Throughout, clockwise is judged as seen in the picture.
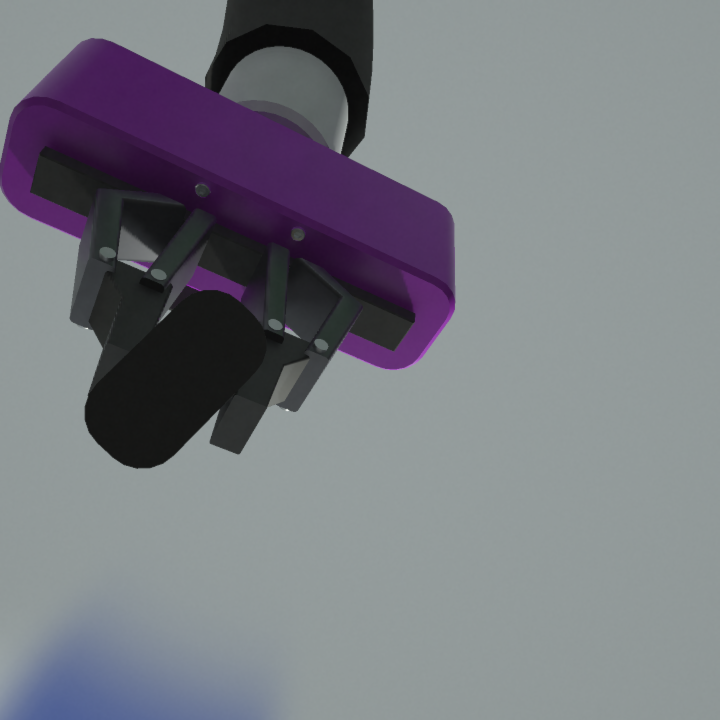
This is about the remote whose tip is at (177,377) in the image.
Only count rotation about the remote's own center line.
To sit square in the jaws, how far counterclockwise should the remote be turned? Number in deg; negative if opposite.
22
